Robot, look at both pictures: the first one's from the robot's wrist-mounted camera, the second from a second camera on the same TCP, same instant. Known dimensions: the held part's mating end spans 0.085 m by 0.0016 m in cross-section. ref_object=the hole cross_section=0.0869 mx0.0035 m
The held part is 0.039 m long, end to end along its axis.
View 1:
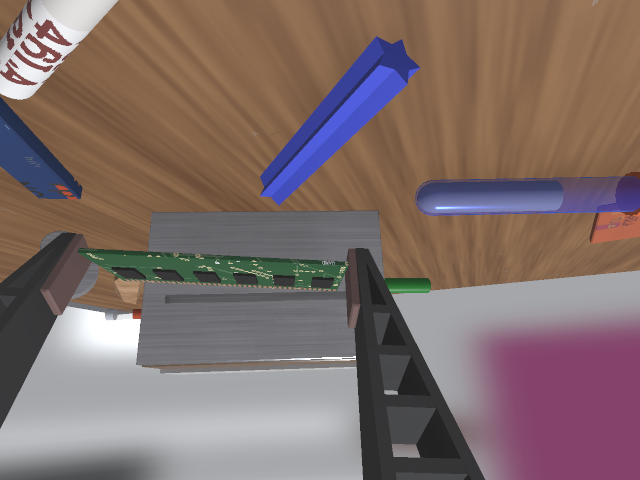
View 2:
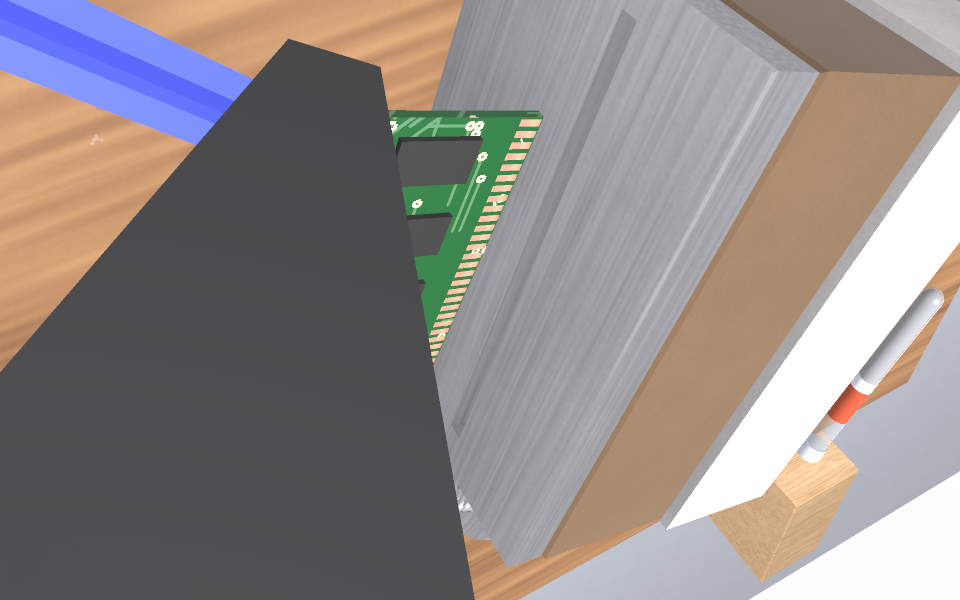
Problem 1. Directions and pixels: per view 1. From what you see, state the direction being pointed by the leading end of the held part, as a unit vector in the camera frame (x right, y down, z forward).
[-0.06, 0.32, 0.94]

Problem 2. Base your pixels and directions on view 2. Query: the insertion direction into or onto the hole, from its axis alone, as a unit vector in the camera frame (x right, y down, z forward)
[0.83, -0.11, 0.55]

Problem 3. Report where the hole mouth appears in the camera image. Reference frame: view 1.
(270, 296)

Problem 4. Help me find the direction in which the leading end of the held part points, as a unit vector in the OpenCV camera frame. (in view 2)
[0.83, -0.11, 0.55]

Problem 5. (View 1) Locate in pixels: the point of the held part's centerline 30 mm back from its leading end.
(219, 264)

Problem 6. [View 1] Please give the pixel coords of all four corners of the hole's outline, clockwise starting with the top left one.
(166, 294), (371, 290), (372, 298), (165, 303)

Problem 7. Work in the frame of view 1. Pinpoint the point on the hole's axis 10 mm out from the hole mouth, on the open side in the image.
(269, 292)

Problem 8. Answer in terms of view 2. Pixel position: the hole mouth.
(527, 259)

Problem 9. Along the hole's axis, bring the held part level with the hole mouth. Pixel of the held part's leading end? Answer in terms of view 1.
(234, 288)

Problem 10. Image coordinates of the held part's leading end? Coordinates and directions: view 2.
(452, 316)

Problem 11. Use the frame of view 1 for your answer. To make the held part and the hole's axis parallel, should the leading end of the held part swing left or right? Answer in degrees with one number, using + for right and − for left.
0

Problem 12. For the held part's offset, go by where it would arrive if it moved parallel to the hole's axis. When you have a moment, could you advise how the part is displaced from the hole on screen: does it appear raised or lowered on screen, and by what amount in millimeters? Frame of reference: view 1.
Raised, 3.4 mm

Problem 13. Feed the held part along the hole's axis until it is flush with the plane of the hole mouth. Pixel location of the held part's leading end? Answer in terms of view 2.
(488, 311)

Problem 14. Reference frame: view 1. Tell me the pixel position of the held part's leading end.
(231, 284)

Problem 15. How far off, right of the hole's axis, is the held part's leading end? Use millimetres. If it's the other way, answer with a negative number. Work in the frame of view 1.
-15.3

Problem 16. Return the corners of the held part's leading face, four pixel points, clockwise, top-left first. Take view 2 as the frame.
(534, 122), (539, 128), (393, 457), (390, 450)

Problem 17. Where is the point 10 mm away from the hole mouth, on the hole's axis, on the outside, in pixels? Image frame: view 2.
(477, 265)

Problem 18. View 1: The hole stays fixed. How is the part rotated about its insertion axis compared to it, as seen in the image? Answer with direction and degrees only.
clockwise 4 degrees

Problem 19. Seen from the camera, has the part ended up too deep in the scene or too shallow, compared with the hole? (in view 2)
Too deep

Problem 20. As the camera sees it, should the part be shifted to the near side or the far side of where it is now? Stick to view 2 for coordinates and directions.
the near side
